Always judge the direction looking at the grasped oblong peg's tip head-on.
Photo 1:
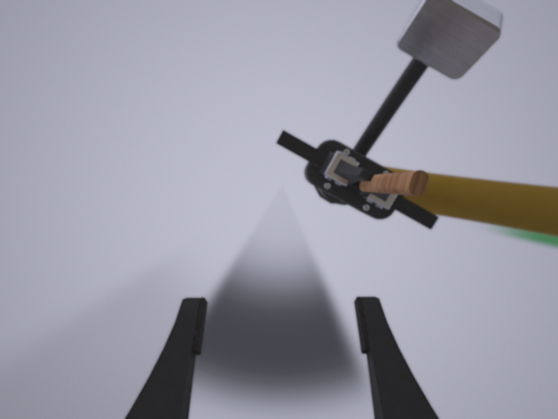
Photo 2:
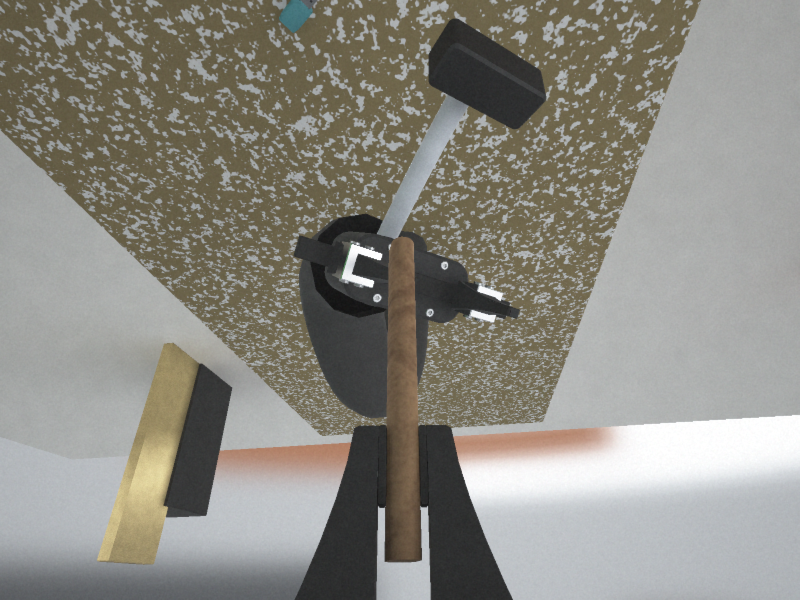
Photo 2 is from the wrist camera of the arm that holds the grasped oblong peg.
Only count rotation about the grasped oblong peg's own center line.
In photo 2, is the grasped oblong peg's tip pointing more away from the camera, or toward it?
away

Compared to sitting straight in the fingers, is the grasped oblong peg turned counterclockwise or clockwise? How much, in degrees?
14.2° counterclockwise

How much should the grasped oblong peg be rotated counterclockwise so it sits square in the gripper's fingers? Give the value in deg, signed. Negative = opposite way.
-14.2
